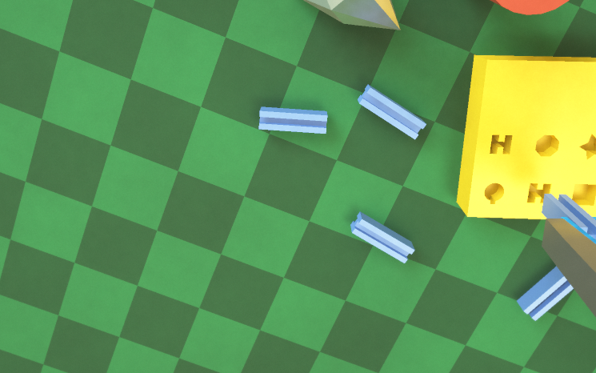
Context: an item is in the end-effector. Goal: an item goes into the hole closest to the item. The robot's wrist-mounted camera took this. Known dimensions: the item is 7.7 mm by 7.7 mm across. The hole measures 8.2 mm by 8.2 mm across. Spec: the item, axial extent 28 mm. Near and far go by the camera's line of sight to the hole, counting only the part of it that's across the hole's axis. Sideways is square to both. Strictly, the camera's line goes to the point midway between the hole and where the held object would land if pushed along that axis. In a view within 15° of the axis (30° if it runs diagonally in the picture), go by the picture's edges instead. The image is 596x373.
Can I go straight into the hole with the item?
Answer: No. Shift the item 0.6 mm toward the bottom of the picture and 1.4 mm away from the viewer. Then slide it straight in.
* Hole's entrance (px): (539,193)
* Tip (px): (553,203)
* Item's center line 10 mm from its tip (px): (565,215)
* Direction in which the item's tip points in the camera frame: [0.09, -0.28, 0.96]
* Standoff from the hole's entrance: 13.2 mm
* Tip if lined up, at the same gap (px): (555,207)
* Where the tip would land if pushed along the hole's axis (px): (537,190)
